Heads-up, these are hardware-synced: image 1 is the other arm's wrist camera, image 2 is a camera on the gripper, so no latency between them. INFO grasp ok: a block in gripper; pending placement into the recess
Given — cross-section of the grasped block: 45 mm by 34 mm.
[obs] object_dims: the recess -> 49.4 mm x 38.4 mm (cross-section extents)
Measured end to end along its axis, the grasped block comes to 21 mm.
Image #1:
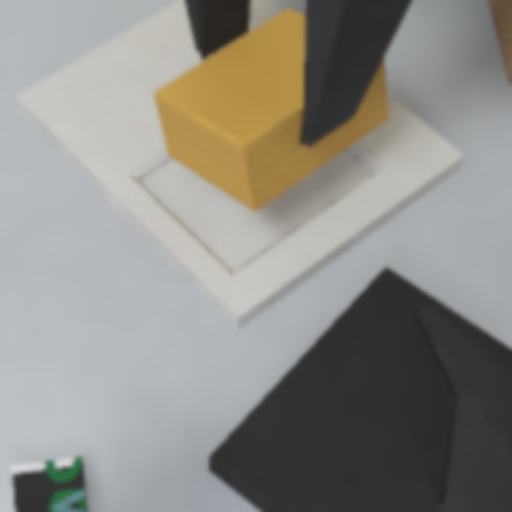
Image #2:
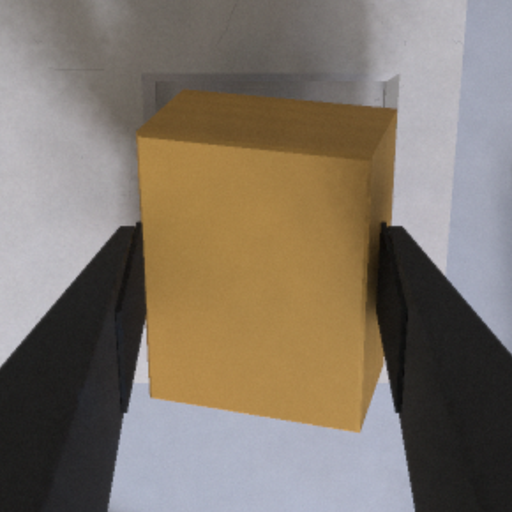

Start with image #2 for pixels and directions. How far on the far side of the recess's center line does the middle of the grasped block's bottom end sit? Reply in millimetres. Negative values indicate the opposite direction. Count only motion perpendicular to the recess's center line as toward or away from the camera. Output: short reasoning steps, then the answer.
Image #2: leading end at (287, 229), recess at (270, 220)
Image #1: leading end at (277, 139), recess at (256, 170)
Let g be the gap along the axis, d the offset away from image #2's camera, and s the offset to the right in image #2
s ≈ 2.9 mm
In image #2 it looks 1.4 mm out along the axis: 0.42 g + 0.91 d - 0.02 s = 1.4
In image #1 it looks 8.2 mm out along the axis: 0.63 g - 0.57 d - 0.52 s = 8.2
Solving: g = 11.9 mm, d = -3.9 mm
Final answer: -3.9
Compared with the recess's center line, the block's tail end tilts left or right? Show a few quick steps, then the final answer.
Leading end at (287, 229)
20 mm back along its center line: (252, 286)
If it were straight, that would be at (290, 287)
The difference has a component of 37.9 px left
At about 6.83 px/mm, that's 37.9 / 6.83 = 5.5 mm
Its tail end leans asin(5.5 / 20) = 16° that way, so its leading end points right
Final answer: left
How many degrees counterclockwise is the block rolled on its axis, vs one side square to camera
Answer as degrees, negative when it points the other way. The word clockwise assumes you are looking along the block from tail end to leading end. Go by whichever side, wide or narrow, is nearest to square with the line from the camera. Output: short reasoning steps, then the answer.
Across its leading end, its midline runs from (191, 217) to (387, 241)
Square to the camera, that would run from (201, 176) to (373, 282)
So it's rolled about 28° counterclockwise
Final answer: 28
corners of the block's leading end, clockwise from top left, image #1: (171, 157), (297, 75), (386, 121), (255, 211)
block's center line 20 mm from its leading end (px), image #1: (267, 74)
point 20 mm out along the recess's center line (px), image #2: (270, 274)
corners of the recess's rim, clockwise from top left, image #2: (154, 84), (387, 84), (374, 343), (165, 343)
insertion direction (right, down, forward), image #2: [0.00, -0.42, 0.91]
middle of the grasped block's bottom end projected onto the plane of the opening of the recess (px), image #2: (285, 200)
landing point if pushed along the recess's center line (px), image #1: (274, 169)
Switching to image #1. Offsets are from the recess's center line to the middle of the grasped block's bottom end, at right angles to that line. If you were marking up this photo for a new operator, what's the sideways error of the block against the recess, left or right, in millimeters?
Right, 4.7 mm
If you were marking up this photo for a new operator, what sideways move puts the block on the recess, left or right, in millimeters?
Left, 4.7 mm
